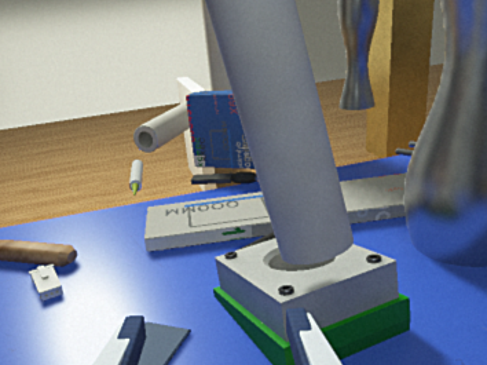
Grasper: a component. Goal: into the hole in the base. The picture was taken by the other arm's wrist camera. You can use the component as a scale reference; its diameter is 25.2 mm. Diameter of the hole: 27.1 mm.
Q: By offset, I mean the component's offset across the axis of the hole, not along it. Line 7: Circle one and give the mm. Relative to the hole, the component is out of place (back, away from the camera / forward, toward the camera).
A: Forward, toward the camera, 27 mm
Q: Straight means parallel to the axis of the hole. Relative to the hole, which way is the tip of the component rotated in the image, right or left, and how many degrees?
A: Right, 8 degrees
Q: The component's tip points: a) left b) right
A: b
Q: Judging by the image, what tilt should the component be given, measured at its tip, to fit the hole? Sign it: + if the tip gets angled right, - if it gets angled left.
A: -8°
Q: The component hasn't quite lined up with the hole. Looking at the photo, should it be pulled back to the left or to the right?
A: It should be pulled back to the left.
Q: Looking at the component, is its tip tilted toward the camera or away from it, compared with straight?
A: away
